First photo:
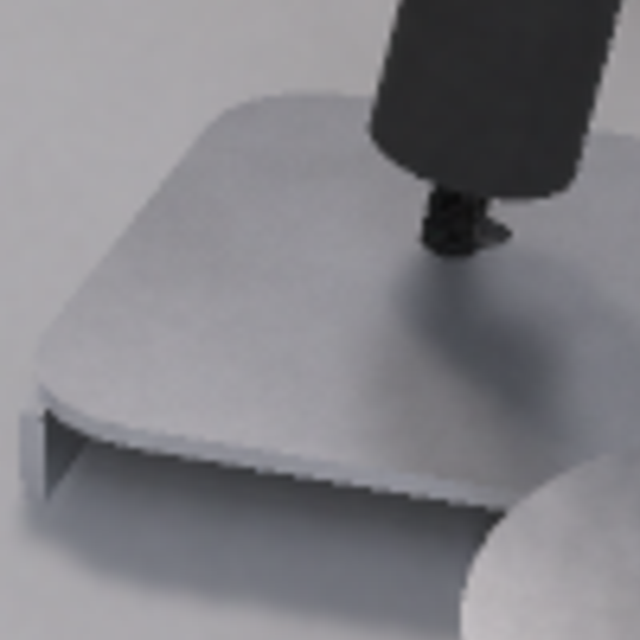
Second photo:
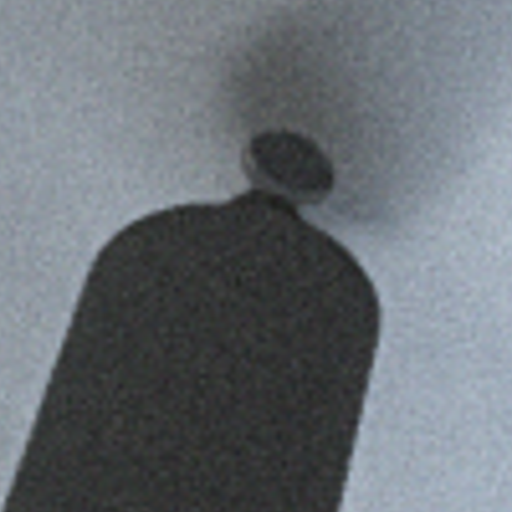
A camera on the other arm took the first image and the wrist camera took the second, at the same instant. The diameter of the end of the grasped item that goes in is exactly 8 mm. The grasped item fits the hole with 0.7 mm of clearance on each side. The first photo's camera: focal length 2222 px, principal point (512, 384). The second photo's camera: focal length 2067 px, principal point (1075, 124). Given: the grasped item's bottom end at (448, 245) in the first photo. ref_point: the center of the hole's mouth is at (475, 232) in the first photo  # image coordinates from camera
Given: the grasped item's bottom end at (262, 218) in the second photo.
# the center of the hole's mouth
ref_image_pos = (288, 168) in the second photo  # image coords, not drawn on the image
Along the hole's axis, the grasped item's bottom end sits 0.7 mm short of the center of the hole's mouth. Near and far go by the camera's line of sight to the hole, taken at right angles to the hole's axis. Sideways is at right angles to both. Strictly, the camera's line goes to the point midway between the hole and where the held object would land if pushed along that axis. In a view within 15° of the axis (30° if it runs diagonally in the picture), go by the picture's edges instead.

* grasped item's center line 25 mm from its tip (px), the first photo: (492, 71)
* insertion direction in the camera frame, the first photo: [-0.07, 0.86, 0.51]
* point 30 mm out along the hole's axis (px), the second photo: (172, 370)
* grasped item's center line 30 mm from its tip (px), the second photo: (201, 426)
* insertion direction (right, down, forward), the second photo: [0.03, -0.58, 0.82]
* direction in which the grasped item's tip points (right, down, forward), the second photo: [-0.13, -0.59, 0.80]
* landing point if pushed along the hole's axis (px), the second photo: (265, 213)
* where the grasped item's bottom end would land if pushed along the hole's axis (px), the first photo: (447, 251)
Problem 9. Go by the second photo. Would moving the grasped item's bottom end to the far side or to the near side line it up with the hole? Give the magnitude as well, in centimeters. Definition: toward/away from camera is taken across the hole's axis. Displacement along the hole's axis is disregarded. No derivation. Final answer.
near side, 0.68 cm
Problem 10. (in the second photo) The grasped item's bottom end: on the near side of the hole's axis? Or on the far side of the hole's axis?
far side
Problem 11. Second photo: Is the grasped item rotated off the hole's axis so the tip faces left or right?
left
